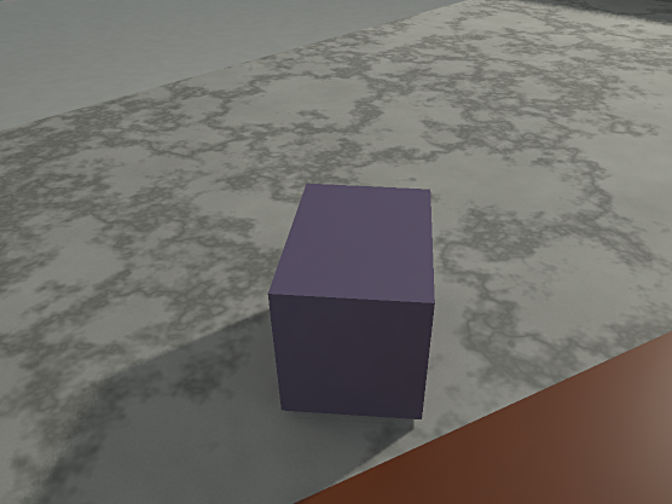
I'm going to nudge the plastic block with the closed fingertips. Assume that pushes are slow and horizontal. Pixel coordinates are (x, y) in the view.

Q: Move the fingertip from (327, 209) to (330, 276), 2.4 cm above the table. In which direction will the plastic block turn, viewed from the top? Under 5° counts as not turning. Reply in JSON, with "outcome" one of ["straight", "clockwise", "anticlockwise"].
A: {"outcome": "anticlockwise"}
